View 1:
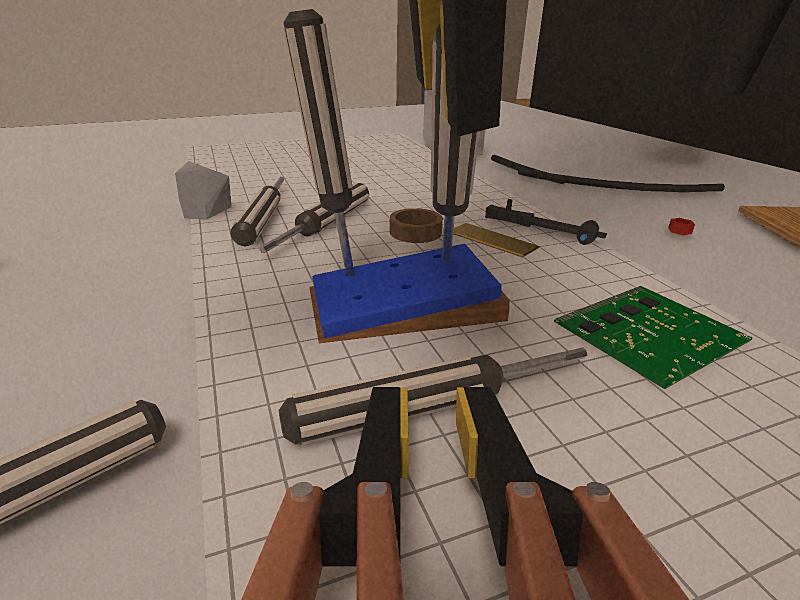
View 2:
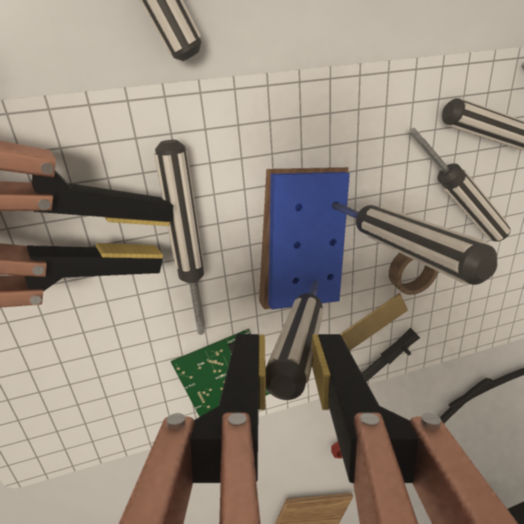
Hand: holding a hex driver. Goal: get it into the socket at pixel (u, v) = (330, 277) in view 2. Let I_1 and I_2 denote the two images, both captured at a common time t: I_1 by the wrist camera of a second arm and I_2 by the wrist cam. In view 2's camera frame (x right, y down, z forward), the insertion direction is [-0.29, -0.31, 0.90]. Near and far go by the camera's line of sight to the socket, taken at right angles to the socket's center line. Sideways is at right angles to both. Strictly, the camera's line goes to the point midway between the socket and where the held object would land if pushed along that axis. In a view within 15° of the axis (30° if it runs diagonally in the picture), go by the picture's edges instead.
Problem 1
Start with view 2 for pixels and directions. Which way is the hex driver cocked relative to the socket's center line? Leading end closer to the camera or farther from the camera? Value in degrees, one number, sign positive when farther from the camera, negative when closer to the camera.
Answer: +26
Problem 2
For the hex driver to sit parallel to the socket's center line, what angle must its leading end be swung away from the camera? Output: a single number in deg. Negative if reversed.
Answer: -26
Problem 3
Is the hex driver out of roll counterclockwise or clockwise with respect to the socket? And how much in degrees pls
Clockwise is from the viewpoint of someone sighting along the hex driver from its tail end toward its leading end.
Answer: Unclear from this view: probably between 14 deg clockwise and 27 deg counterclockwise. I'd look again from closer, or from another side.
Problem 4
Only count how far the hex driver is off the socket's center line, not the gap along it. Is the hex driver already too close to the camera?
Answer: Yes
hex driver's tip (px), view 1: (446, 258)
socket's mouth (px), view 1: (437, 255)
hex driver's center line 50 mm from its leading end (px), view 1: (451, 187)
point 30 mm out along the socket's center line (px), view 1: (433, 198)
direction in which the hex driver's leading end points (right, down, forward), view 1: [0.04, 0.48, 0.88]
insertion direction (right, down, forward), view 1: [0.11, 0.85, 0.52]
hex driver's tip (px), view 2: (315, 282)
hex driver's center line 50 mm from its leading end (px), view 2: (306, 313)
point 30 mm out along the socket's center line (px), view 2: (354, 296)
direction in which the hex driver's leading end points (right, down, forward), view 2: [0.22, -0.25, 0.94]
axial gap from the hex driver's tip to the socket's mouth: 3.4 mm
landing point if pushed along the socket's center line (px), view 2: (313, 280)
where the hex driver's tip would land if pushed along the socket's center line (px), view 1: (447, 264)
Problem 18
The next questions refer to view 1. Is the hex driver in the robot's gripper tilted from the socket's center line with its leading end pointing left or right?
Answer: left
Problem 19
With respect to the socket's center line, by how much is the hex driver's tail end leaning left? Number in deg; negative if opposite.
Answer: -4
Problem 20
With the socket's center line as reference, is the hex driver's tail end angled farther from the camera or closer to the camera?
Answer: closer
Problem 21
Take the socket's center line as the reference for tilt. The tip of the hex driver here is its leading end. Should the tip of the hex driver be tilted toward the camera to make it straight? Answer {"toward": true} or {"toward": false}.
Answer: {"toward": true}
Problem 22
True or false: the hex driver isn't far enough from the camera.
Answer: True
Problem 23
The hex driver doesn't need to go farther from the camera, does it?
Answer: Yes, it does.
